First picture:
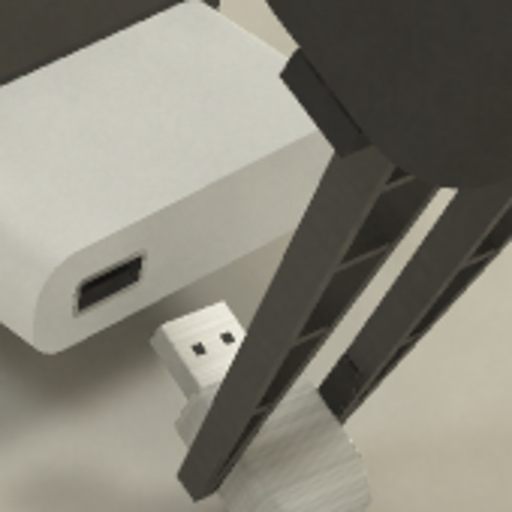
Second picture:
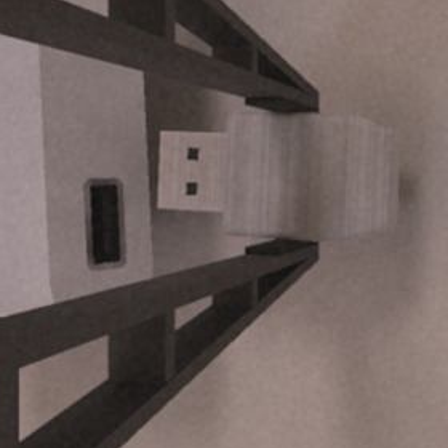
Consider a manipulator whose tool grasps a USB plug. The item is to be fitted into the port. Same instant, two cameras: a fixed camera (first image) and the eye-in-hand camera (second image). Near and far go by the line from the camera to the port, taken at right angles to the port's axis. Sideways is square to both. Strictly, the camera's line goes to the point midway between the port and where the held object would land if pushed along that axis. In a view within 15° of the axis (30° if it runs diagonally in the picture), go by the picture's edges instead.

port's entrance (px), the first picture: (109, 283)
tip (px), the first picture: (186, 320)
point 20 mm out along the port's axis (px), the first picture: (209, 355)
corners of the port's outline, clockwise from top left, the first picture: (80, 286), (142, 254), (138, 280), (77, 312)
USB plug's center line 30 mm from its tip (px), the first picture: (300, 490)
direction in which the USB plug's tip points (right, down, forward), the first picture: [-0.51, -0.79, 0.34]
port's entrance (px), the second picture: (105, 223)
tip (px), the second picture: (165, 169)
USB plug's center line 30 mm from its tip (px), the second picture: (351, 178)
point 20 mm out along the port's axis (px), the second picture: (193, 219)
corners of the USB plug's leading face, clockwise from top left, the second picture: (159, 130), (174, 132), (171, 207), (156, 209)
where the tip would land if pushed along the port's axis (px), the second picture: (131, 173)
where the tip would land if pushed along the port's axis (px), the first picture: (145, 290)
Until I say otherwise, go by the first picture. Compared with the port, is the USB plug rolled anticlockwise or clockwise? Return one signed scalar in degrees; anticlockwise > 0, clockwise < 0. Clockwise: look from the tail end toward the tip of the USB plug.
0
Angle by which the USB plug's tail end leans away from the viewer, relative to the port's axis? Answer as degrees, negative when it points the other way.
11
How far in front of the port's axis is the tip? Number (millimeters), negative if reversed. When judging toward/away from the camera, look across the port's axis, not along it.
-9.1
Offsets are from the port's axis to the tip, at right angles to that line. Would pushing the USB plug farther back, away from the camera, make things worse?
Yes
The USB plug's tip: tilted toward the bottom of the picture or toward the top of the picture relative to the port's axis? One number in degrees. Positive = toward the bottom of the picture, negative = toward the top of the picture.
-19
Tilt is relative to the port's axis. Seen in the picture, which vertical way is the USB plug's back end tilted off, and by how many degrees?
Down, 19°
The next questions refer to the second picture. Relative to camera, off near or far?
Far
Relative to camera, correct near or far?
Near
